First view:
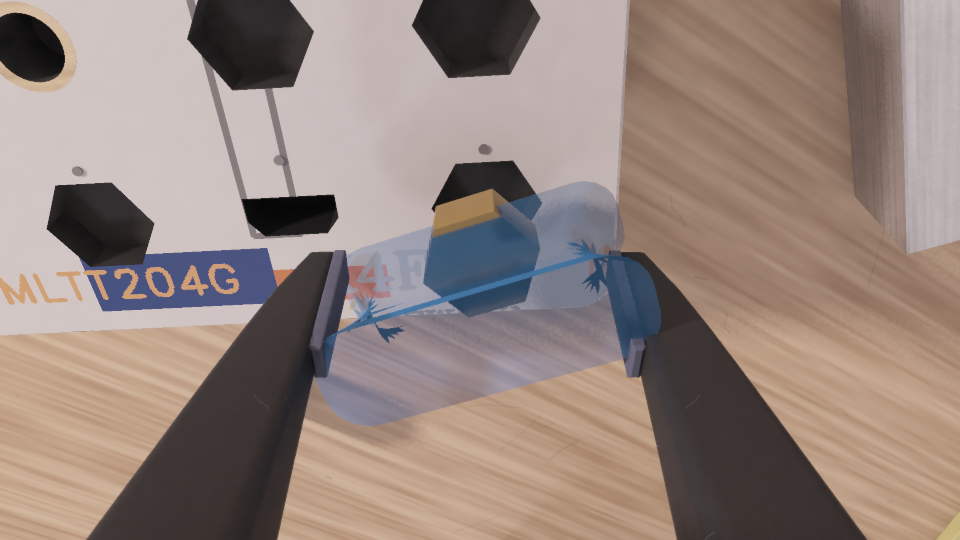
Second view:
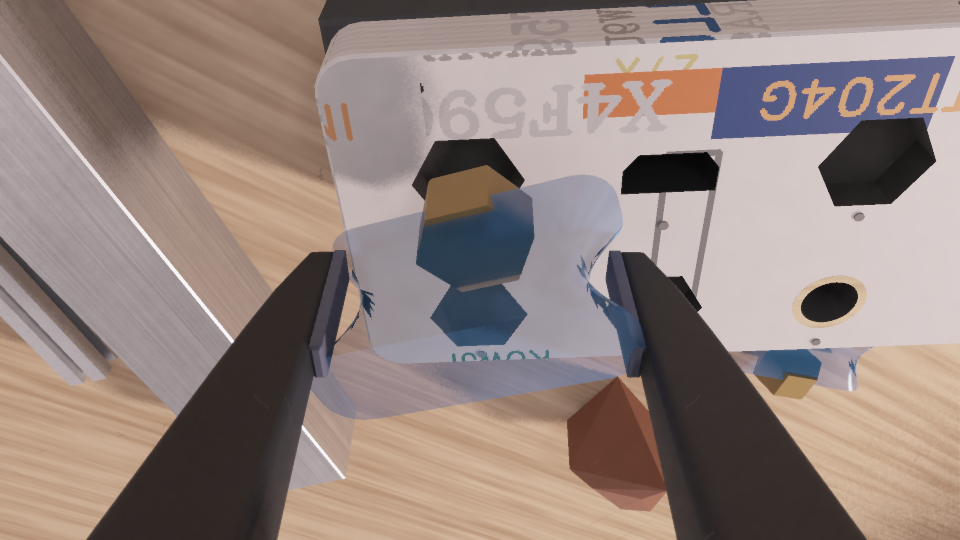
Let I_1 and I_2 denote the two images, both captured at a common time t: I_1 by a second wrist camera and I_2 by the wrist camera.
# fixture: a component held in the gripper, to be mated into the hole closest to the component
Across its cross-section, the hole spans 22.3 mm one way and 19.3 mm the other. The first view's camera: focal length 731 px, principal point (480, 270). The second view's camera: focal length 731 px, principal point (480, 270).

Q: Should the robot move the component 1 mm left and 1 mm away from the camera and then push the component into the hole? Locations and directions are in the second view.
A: Not yet. Tilt the component's tail end 6° toward the camera, pivoting on its tip. Roll it 15° clockwise, as seen from its tail end. Then make that move, and push it straight in.
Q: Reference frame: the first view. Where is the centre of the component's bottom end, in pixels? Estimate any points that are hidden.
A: (479, 238)
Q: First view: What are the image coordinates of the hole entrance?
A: (486, 205)
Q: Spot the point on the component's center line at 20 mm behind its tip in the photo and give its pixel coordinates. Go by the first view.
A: (481, 291)
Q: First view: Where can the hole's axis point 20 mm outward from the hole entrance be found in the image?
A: (488, 261)
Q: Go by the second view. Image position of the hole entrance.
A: (468, 182)
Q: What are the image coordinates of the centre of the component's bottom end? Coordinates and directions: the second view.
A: (475, 208)
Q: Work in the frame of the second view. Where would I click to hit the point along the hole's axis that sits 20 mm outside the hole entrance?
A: (466, 246)
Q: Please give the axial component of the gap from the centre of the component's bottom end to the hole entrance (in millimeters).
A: 10 mm
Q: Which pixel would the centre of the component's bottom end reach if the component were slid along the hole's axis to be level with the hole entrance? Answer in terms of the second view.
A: (475, 177)
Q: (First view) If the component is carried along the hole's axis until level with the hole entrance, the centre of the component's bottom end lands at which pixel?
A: (479, 211)
